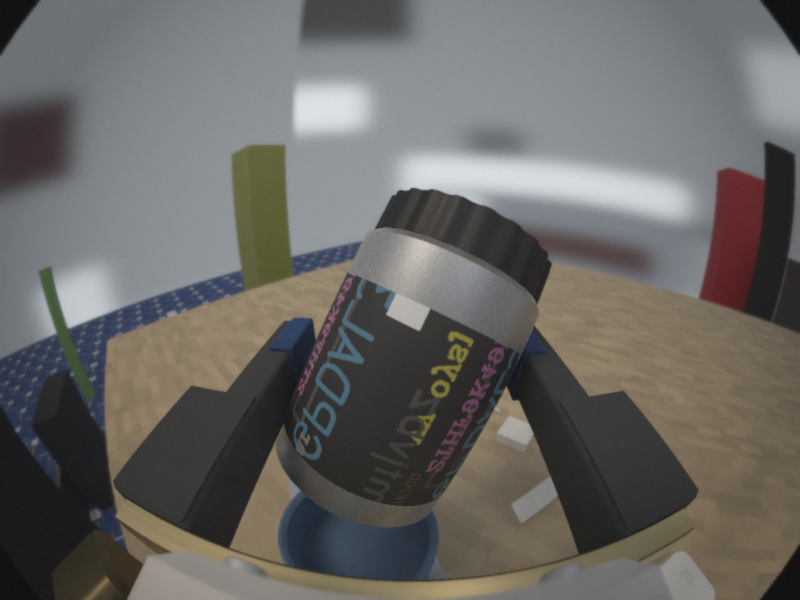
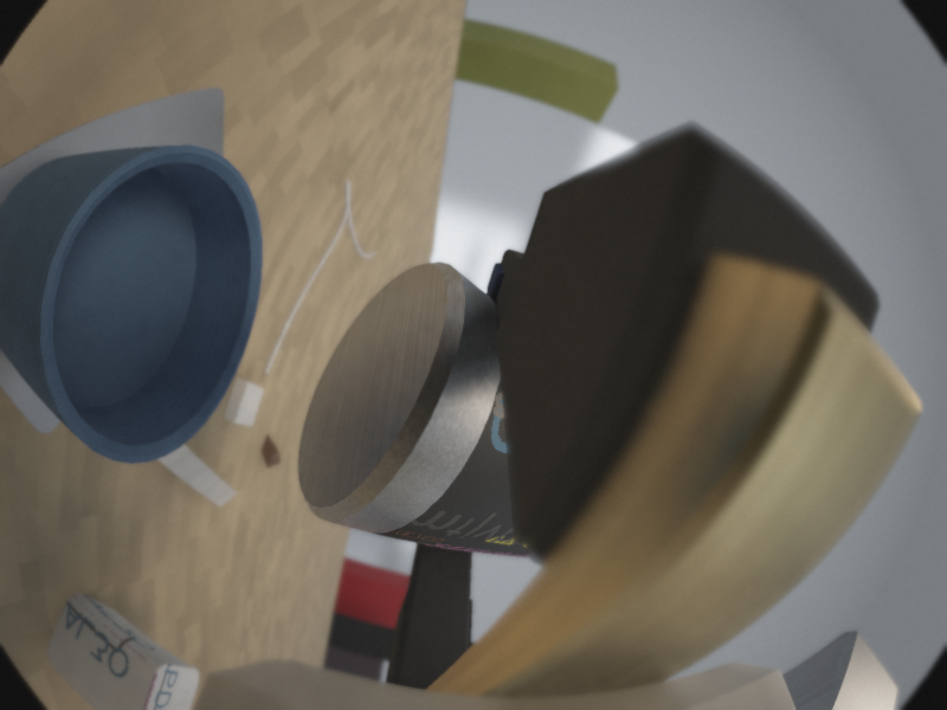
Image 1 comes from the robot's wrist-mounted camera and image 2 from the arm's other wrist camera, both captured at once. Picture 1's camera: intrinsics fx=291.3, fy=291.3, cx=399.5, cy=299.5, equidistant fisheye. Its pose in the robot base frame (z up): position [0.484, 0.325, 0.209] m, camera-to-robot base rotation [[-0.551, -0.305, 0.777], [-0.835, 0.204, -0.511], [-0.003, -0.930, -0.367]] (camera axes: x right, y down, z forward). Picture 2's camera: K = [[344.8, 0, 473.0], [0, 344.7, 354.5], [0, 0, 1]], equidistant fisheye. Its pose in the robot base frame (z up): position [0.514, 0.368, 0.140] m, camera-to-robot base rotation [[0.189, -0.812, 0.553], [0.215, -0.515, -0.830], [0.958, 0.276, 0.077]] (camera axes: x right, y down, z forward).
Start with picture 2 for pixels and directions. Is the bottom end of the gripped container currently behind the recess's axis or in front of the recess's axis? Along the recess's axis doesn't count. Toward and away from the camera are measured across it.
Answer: behind
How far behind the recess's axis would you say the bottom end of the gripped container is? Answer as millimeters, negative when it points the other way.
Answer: +6.8
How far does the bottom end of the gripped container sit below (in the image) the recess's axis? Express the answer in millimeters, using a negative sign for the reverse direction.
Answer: +0.6
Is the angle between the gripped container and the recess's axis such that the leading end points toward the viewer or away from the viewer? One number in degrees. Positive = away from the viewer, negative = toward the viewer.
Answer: -32
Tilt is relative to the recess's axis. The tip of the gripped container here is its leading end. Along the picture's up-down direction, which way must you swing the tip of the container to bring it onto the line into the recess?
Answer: Downward
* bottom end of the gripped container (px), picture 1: (355, 468)
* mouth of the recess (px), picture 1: (356, 531)
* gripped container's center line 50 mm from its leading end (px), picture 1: (420, 342)
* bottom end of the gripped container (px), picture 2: (355, 375)
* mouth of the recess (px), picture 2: (177, 311)
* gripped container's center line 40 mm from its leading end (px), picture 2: (487, 442)
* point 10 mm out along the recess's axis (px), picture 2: (206, 322)
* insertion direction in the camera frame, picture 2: [-0.96, -0.28, -0.08]
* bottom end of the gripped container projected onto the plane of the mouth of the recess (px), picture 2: (193, 320)
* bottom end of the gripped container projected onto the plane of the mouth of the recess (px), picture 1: (366, 521)
